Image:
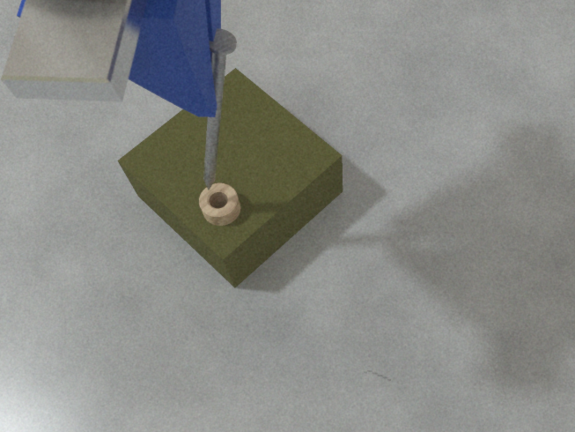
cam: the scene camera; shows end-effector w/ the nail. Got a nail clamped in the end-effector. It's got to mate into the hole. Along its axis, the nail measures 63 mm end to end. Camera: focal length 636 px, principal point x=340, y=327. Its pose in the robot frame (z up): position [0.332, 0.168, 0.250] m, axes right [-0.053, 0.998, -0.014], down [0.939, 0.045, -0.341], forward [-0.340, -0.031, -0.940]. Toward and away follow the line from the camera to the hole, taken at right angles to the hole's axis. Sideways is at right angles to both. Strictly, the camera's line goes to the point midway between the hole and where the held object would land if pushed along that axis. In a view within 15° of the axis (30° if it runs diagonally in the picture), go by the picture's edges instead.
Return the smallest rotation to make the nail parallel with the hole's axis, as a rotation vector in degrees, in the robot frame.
[14, 7, 0]
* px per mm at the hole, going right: 2.8
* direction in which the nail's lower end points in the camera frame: [-0.23, 0.43, 0.87]

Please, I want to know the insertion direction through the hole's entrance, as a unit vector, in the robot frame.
[0.00, 0.00, -1.00]

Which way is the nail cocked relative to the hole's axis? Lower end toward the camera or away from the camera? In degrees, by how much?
0.9° toward
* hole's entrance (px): x=218, y=199

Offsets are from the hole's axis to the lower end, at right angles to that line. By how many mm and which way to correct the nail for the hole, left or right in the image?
1.9 mm right

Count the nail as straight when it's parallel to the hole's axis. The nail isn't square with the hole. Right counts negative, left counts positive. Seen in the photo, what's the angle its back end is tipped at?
-15.5°

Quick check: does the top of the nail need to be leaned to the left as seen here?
Yes.
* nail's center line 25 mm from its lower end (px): x=212, y=140
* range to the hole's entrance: 23.8 cm

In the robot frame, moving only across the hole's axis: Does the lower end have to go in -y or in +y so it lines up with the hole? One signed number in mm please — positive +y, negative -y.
2.2
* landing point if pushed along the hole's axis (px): x=212, y=198
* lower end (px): x=208, y=189

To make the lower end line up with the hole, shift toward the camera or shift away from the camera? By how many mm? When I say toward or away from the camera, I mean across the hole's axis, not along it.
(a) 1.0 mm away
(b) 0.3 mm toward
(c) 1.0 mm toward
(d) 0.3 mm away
c
